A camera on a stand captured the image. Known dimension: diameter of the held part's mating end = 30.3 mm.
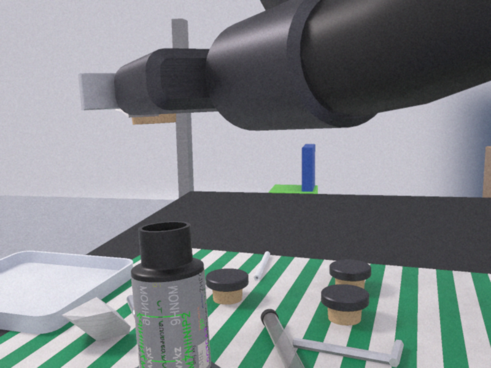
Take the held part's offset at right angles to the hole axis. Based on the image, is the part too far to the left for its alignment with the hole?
Yes
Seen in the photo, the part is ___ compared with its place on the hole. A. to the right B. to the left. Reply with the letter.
B
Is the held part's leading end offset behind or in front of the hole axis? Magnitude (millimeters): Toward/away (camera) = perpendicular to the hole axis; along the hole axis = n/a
Unclear from this view: probably between 15.0 mm in front and 1.0 mm behind. A closer look or another angle would help.
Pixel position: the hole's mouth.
[164, 226]
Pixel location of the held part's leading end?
[154, 123]
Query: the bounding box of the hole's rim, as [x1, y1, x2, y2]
[141, 222, 186, 231]
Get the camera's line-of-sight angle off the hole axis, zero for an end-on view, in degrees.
79 degrees
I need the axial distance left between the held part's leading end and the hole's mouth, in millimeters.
70.9 mm
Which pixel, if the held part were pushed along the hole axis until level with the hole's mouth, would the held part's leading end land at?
[162, 227]
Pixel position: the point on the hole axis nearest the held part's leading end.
[156, 123]
